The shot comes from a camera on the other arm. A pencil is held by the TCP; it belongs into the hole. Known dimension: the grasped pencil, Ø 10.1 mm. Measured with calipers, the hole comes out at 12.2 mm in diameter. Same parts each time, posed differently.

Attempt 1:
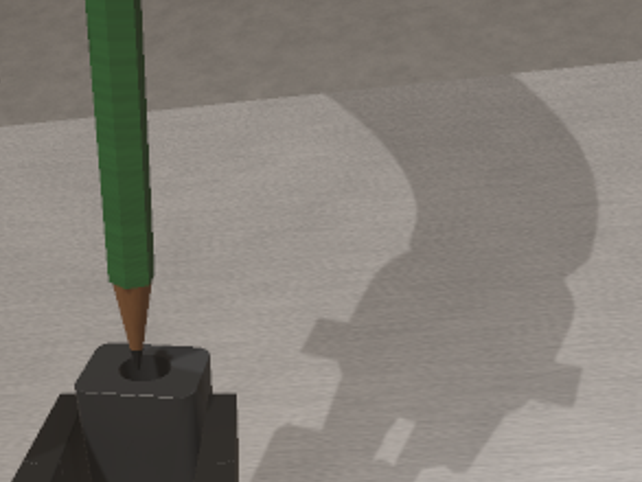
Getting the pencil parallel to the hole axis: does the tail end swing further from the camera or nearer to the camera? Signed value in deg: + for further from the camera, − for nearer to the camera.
2
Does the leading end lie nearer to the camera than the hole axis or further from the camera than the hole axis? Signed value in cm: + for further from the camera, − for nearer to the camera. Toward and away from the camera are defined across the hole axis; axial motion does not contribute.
-0.2
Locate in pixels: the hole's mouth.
(145, 368)

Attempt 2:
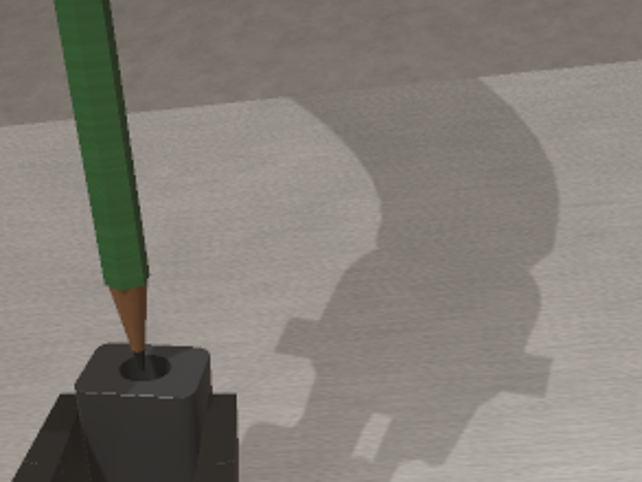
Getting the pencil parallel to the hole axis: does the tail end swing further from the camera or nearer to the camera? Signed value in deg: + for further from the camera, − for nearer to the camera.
0
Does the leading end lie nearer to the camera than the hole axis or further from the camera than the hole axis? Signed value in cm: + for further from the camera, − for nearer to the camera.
-0.1
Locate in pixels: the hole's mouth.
(145, 368)

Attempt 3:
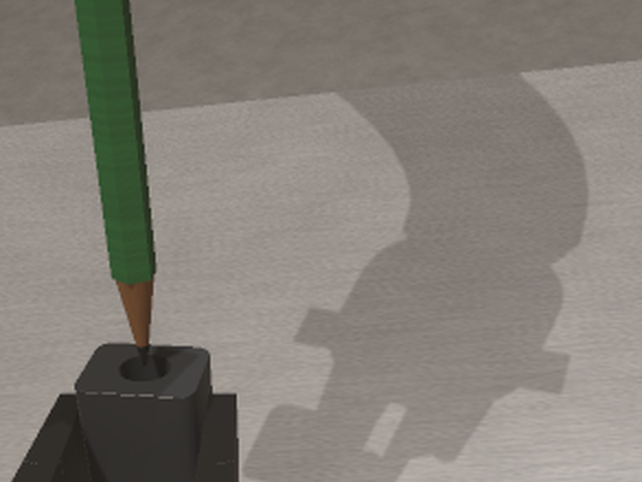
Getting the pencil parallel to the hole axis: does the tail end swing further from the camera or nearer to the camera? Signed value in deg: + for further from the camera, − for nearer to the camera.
0
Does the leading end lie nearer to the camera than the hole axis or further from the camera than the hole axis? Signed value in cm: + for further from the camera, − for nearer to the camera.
0.0
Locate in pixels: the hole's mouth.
(145, 368)
